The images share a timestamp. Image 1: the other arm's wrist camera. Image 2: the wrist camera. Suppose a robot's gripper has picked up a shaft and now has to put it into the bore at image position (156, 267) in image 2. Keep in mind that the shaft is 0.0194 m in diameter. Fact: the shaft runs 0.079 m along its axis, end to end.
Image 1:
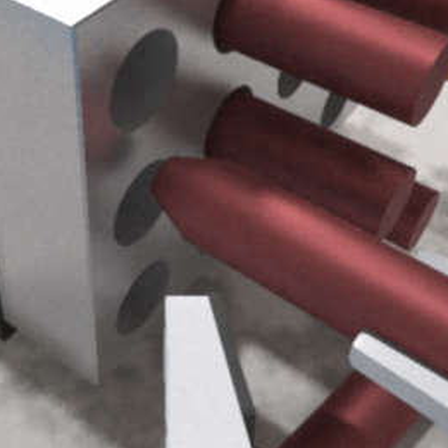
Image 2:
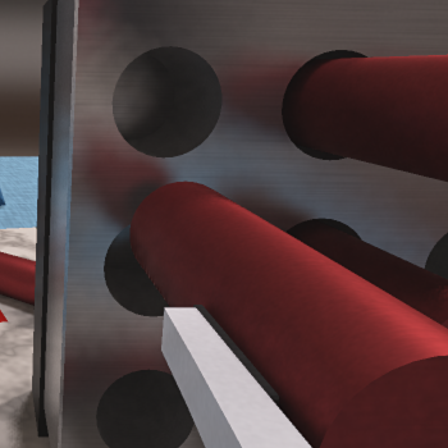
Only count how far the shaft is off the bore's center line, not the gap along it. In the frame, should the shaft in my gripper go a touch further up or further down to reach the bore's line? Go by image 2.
down
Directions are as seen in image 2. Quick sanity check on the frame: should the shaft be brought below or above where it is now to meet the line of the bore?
Below
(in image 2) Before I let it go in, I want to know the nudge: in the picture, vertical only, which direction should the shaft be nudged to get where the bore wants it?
Down
